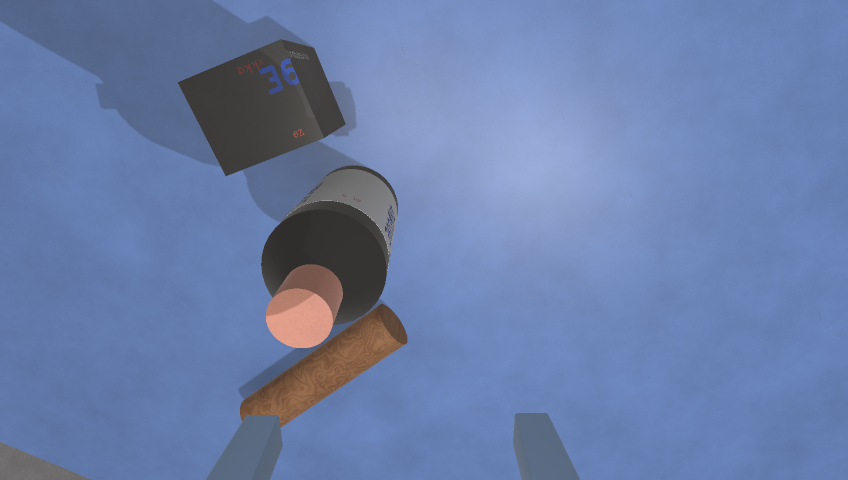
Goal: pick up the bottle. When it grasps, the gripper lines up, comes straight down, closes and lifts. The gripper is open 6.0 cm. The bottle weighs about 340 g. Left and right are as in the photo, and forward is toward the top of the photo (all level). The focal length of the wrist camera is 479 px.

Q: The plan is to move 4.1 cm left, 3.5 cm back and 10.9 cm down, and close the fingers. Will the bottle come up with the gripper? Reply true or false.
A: false

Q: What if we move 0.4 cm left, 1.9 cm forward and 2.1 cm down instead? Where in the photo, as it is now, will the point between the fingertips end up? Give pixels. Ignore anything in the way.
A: (385, 325)

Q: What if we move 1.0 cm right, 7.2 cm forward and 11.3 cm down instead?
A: (430, 111)
